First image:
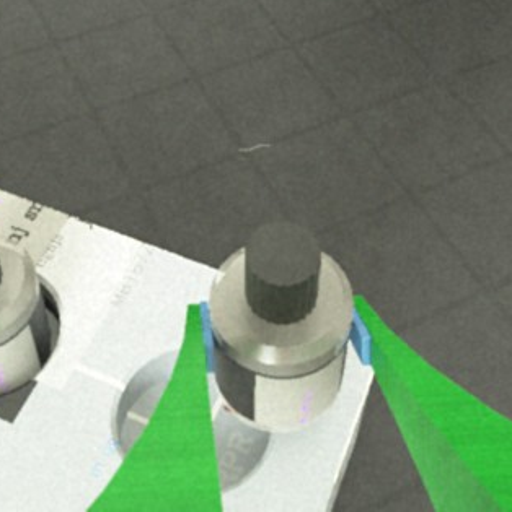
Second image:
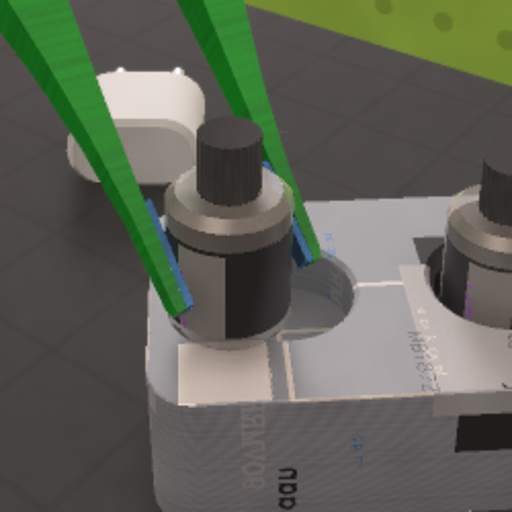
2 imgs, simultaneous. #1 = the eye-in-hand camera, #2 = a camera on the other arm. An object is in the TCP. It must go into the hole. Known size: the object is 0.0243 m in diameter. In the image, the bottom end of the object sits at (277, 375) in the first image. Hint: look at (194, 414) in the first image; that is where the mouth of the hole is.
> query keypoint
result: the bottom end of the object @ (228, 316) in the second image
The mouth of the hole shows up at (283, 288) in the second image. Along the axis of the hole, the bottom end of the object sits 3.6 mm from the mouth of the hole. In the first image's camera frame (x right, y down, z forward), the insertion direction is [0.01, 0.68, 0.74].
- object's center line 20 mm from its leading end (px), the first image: (279, 322)
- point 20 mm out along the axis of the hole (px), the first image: (192, 363)
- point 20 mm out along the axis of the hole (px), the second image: (284, 210)
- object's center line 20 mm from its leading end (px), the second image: (229, 232)
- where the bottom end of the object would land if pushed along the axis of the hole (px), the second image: (228, 330)
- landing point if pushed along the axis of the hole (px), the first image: (276, 384)
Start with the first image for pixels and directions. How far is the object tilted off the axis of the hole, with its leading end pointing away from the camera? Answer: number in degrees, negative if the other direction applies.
1
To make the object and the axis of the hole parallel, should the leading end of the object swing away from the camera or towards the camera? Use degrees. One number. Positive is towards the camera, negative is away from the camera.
1
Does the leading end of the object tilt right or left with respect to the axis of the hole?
right
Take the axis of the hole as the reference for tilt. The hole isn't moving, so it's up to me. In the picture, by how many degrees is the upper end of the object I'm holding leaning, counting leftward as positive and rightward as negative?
2°
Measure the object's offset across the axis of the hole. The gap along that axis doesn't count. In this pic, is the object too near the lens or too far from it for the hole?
Too far
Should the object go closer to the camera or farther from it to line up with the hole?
Closer
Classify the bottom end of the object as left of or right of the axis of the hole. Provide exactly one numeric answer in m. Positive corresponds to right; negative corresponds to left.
0.0155
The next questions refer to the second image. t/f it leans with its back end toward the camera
false
